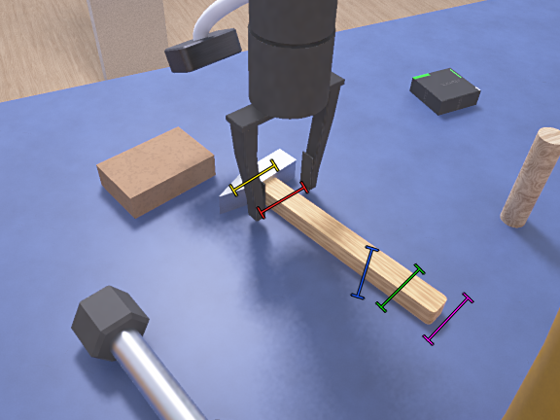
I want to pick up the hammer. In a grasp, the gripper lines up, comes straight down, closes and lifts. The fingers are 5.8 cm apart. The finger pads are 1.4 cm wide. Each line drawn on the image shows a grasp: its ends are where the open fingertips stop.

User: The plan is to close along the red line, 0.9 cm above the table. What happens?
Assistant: It's held firmly, and lifts cleanly.
